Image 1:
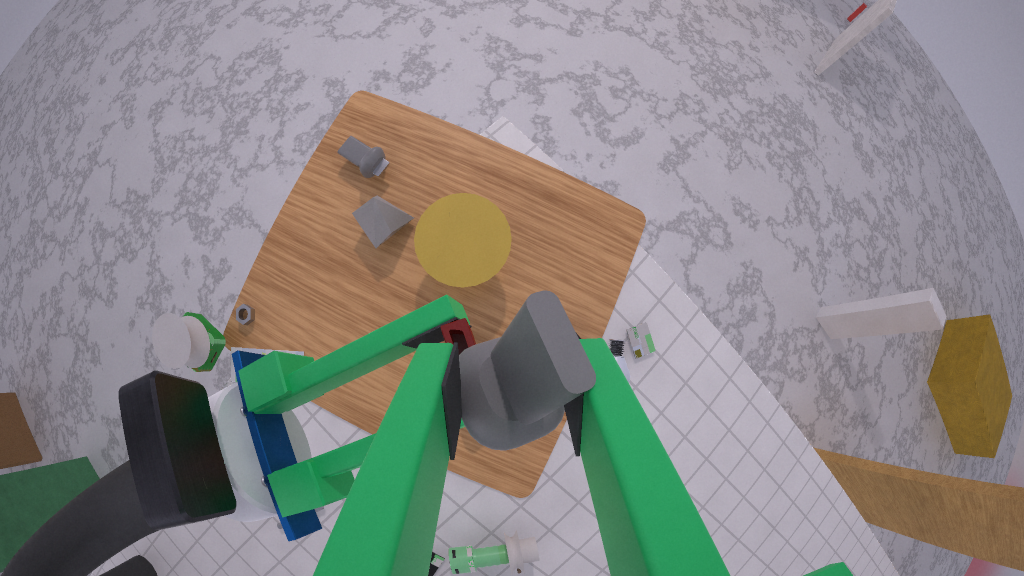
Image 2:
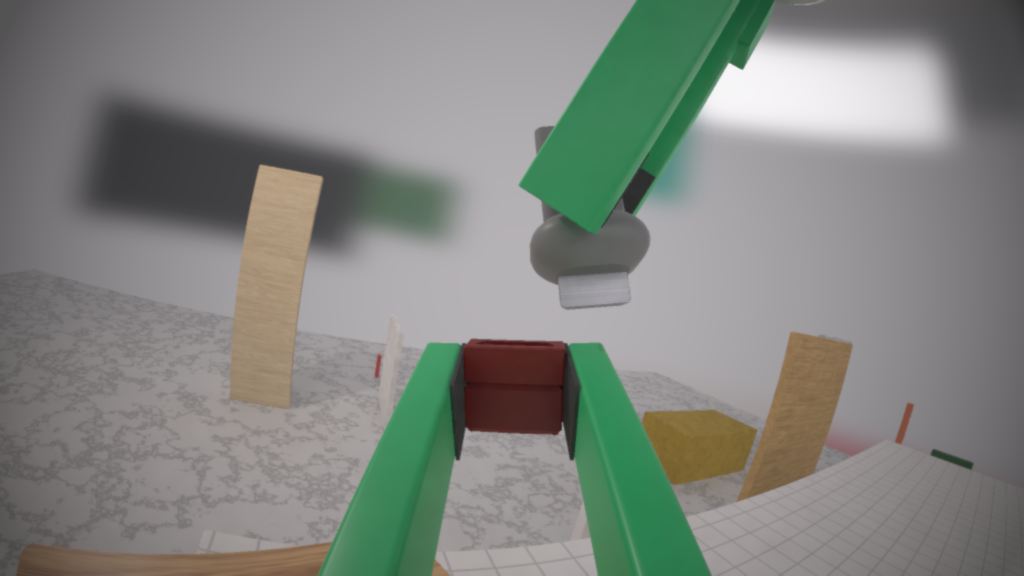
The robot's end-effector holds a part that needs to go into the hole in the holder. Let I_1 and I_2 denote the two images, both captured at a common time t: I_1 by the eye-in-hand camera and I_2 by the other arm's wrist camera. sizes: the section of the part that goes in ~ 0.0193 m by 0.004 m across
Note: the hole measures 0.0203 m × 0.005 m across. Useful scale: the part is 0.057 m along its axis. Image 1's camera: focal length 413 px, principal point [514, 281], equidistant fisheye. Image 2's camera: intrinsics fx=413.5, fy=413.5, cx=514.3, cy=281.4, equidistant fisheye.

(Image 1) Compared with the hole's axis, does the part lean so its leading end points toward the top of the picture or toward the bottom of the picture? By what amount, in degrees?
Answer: down, 12 degrees
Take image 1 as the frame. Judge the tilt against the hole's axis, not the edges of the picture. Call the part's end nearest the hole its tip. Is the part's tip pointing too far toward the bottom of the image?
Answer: Yes
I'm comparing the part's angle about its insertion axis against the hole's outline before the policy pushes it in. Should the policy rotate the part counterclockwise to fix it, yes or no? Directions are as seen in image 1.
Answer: No.
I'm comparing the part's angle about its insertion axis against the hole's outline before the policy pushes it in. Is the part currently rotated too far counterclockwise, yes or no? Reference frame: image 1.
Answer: Yes.
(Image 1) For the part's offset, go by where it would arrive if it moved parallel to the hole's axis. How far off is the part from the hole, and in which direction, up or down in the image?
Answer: 18.0 mm down
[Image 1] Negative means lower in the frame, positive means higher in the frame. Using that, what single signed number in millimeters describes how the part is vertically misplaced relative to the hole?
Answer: -18.0 mm
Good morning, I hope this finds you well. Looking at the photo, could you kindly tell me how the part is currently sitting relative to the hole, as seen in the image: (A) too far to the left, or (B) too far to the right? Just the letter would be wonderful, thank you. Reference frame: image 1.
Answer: B
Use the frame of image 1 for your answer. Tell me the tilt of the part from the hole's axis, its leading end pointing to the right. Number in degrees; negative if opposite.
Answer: -16
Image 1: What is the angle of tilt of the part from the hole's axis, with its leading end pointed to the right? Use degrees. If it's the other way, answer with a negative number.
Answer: -16
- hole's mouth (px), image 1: [463, 353]
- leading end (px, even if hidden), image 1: [495, 403]
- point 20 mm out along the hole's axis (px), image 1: [456, 344]
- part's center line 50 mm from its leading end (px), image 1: [549, 351]
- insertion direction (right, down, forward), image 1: [-0.01, 0.32, 0.95]
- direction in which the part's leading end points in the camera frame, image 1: [-0.28, 0.49, 0.82]
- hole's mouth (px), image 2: [515, 343]
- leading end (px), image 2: [595, 306]
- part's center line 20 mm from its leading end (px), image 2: [587, 237]
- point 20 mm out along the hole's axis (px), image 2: [516, 266]
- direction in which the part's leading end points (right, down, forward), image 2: [0.06, 0.96, -0.28]
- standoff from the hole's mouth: 9.5 mm
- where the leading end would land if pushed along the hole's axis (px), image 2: [594, 341]
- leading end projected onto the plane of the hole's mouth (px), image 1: [496, 404]
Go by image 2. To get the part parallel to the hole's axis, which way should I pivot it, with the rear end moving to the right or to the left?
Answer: right
